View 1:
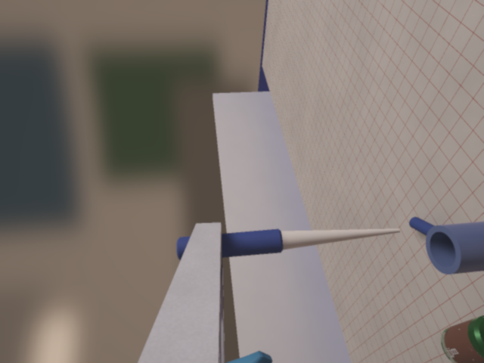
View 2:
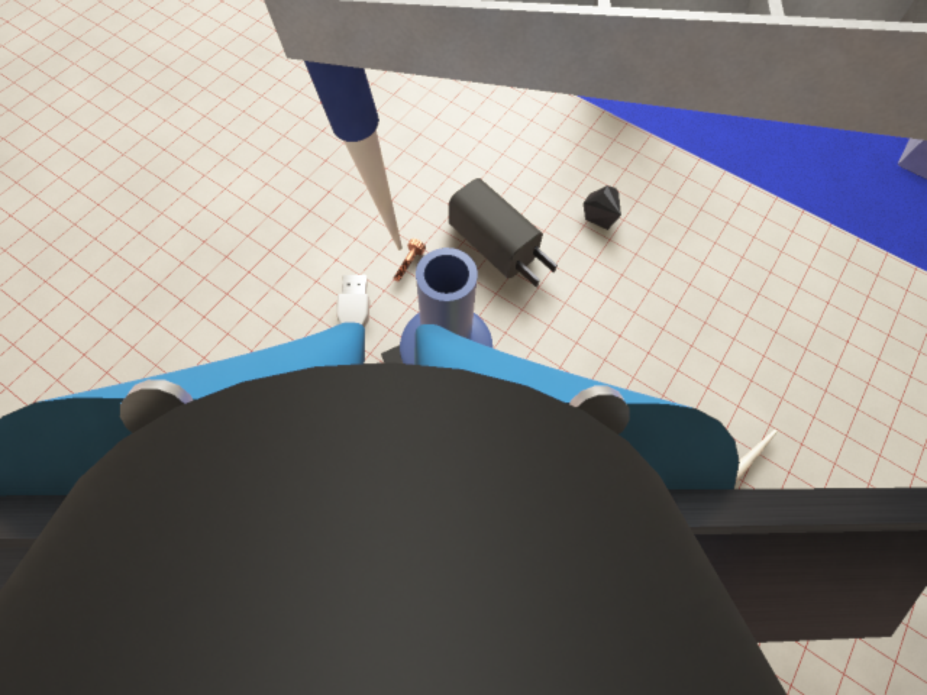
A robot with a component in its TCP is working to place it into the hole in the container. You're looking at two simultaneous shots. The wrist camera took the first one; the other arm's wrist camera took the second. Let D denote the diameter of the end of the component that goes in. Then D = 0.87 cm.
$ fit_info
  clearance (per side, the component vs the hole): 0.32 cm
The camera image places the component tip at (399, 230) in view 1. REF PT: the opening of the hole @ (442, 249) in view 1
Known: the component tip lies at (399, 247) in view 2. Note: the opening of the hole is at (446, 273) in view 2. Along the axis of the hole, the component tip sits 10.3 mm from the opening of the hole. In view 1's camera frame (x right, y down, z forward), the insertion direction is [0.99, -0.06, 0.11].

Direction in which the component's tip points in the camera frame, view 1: [1.00, -0.09, -0.01]
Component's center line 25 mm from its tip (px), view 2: (383, 201)
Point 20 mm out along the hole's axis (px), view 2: (446, 239)
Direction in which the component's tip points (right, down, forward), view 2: [0.08, 0.36, 0.93]
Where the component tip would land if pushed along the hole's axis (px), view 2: (402, 265)
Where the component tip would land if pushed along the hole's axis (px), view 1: (419, 228)
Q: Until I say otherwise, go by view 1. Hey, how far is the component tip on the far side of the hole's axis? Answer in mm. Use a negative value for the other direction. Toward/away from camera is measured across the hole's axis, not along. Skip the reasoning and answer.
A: 11.7
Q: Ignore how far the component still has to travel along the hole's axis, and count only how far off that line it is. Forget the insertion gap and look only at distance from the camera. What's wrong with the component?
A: Too far from the camera.
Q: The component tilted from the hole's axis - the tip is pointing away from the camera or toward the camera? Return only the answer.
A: Toward
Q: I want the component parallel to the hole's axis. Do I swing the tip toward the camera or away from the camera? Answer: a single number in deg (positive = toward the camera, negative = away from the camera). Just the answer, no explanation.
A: -7
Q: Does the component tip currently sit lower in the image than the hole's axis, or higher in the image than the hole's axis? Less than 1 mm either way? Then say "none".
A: Higher
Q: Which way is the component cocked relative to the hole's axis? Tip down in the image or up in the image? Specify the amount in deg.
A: 0°
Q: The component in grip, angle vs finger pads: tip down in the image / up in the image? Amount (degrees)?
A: Up, 3°
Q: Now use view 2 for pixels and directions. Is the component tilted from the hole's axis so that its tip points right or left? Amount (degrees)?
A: Right, 6°
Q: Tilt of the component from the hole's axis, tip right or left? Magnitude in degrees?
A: Right, 6°
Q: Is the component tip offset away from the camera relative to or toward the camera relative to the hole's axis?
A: Away
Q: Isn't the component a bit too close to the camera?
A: No
